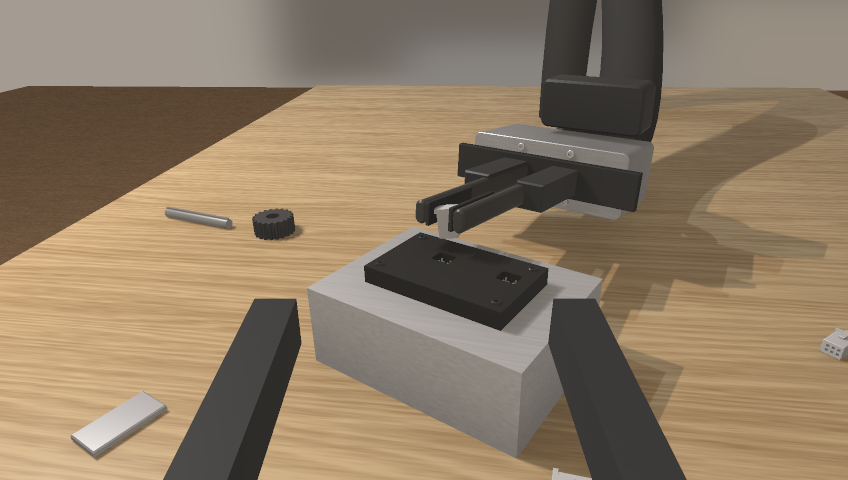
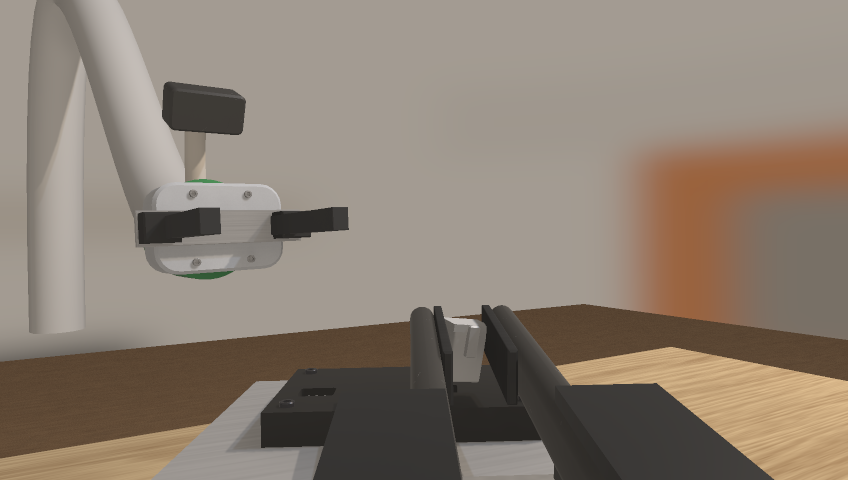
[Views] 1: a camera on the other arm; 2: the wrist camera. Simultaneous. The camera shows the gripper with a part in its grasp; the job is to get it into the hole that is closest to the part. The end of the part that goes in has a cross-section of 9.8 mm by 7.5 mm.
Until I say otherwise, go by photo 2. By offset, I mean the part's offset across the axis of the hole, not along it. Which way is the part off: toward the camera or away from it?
Toward the camera, 11.2 mm.
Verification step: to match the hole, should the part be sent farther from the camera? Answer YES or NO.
YES
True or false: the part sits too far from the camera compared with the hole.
False
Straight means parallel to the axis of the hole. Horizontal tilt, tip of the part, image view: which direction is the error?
Left
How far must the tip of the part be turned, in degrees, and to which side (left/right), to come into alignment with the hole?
10 degrees, right
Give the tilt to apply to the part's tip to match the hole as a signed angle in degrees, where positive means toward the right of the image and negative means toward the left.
+10°
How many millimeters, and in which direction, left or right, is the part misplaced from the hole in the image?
4.8 mm, right
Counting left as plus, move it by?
4.8 mm
